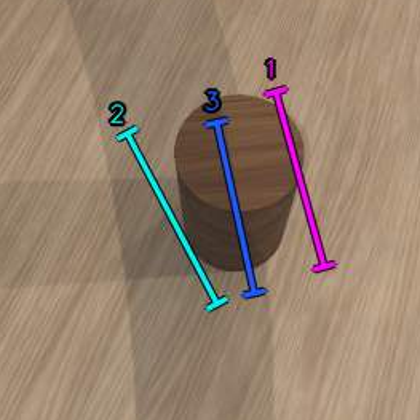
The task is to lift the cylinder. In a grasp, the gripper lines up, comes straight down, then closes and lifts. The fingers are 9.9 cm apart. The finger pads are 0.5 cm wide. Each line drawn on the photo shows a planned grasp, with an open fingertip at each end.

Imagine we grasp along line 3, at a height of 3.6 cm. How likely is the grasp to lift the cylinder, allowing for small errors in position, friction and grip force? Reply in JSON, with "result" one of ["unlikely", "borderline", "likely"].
{"result": "likely"}
